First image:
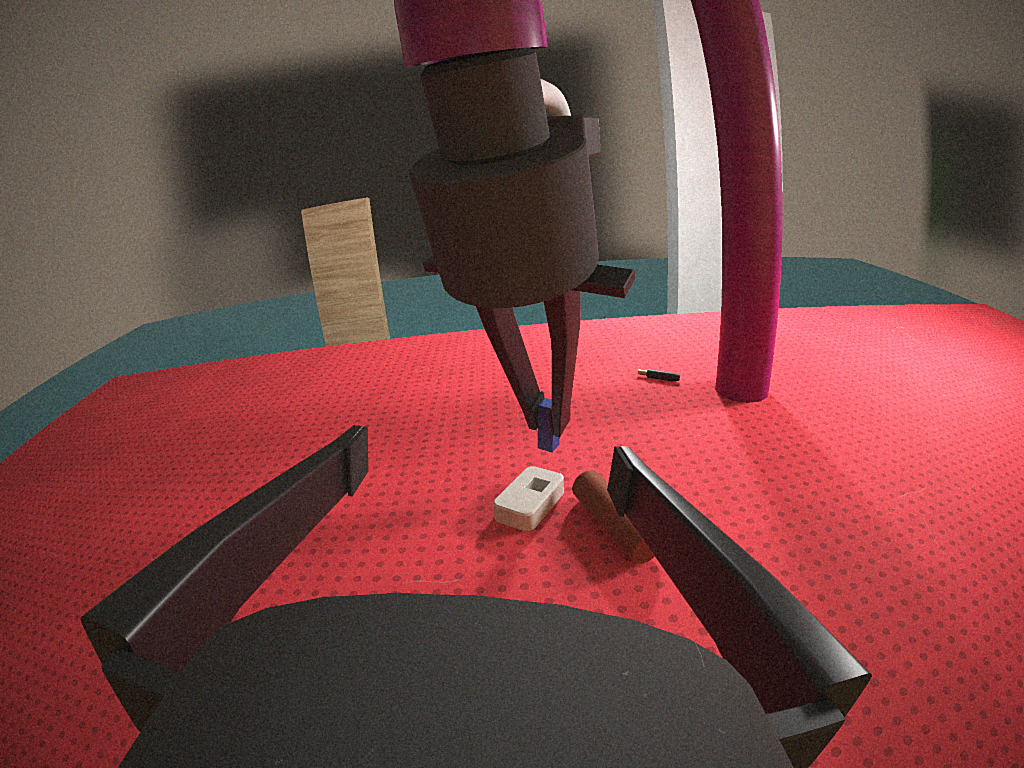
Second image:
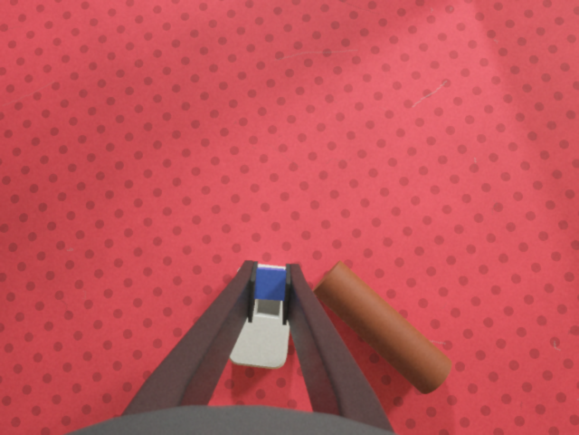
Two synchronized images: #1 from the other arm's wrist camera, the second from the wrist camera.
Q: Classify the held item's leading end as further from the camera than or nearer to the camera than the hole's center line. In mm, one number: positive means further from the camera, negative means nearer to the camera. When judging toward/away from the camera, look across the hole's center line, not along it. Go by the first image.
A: 10.8

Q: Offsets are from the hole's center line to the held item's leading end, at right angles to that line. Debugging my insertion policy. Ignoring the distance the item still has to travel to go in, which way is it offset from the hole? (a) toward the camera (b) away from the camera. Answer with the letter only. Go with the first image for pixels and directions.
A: b
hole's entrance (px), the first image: (537, 484)
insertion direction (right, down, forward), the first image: [0.08, 0.91, 0.40]
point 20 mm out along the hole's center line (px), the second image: (263, 309)
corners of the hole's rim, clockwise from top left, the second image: (257, 290), (281, 293), (278, 318), (254, 315)
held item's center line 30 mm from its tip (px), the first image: (549, 407)
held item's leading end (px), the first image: (548, 446)
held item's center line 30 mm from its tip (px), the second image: (270, 284)

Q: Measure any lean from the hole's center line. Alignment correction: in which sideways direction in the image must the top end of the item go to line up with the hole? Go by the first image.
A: Left

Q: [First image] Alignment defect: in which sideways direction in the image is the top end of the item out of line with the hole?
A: Right
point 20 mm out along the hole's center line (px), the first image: (536, 459)
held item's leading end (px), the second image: (270, 279)

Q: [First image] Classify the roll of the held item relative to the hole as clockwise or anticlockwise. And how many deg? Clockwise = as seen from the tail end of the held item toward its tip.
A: anticlockwise, 2°

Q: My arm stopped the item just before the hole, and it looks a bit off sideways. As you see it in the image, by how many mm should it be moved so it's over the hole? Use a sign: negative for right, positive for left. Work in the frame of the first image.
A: +8.7 mm

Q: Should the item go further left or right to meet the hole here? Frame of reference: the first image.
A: left
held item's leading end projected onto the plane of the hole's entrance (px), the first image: (549, 474)
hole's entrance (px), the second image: (267, 304)
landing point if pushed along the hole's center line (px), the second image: (274, 277)
